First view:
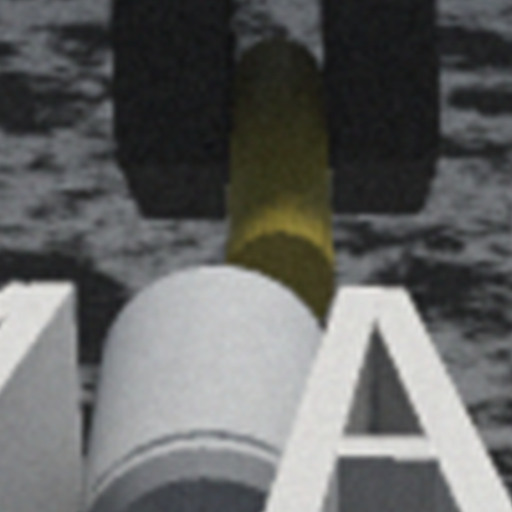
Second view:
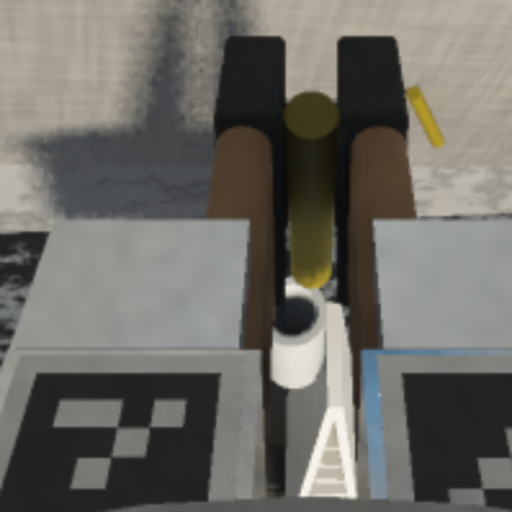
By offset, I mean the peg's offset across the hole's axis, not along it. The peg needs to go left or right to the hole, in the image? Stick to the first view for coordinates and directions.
Left

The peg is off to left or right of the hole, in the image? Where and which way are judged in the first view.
Right
